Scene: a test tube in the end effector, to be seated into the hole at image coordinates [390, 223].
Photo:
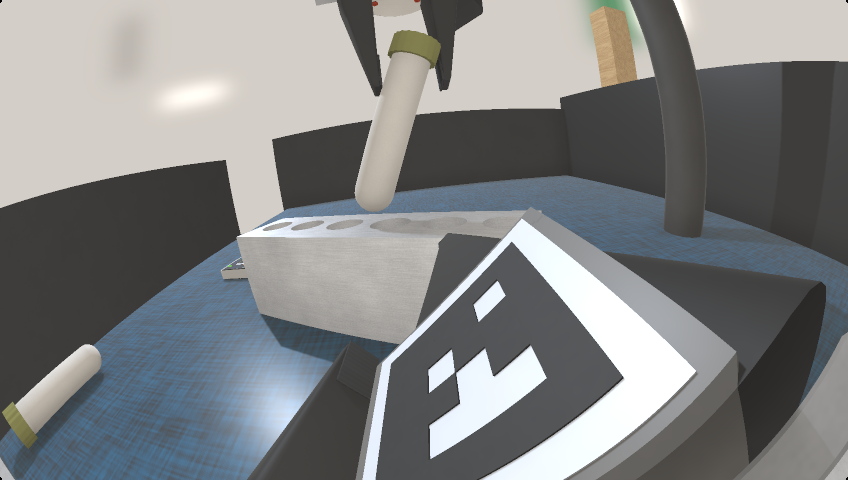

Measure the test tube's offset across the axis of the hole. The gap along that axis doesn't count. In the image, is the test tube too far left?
Yes
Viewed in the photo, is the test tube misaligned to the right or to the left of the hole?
Left
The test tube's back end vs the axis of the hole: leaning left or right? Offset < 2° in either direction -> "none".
right
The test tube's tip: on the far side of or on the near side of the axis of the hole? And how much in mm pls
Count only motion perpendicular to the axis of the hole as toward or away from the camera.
Unclear from this view: probably between 3 mm to the near side and 8 mm to the far side. A closer look or another angle would help.
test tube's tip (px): (369, 210)
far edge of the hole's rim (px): (389, 218)
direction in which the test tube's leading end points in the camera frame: [-0.26, 0.94, 0.23]
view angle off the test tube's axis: 79°
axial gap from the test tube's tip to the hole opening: 9 mm
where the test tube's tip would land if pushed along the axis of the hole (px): (371, 224)
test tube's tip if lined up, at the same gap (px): (388, 209)
